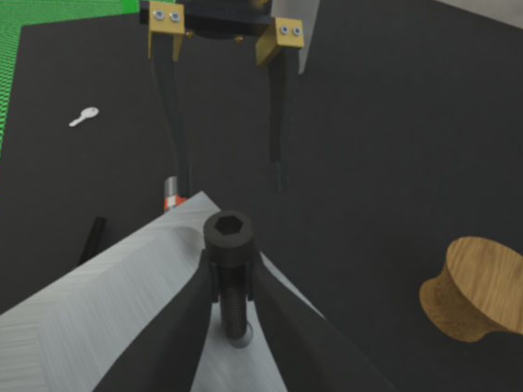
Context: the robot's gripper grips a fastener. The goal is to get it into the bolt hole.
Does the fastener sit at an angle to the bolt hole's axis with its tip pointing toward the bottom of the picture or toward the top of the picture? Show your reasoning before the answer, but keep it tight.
Tip at (234, 327)
50 mm back along its center line: (230, 252)
If it were straight, that would be at (242, 287)
The difference has a component of 36.9 px toward the top of the picture
At about 2.76 px/mm, that's 36.9 / 2.76 = 13.4 mm
Its tail end leans asin(13.4 / 50) = 16° that way, so its tip points toward the bottom of the picture
=> down
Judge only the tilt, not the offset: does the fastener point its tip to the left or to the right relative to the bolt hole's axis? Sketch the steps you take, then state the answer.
Tip at (234, 327)
50 mm back along its center line: (230, 252)
If it were straight, that would be at (242, 287)
The difference has a component of 10.2 px to the left
At about 2.78 px/mm, that's 10.2 / 2.78 = 3.7 mm
Its tail end leans asin(3.7 / 50) = 4° that way, so its tip points to the right
=> right
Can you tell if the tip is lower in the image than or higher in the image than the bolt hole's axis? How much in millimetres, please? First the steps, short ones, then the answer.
Tip at (234, 327), bolt hole at (239, 332)
Gap along the axis ≈ 4.0 mm
Pushed straight in, it lands at (234, 330)
Its miss has a component of 2.0 px toward the top of the picture
Scale that way ≈ 2.42 px/mm
Offset = 2.0 / 2.42 = 0.8 mm
=> 0.8 mm higher
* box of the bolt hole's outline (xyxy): [225, 316, 253, 348]
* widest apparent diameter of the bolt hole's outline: 32 px
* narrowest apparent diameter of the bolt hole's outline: 28 px
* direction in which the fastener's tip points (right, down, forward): [0.05, 0.87, 0.49]
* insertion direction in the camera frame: [-0.02, 0.71, 0.70]
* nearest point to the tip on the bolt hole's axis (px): (239, 329)
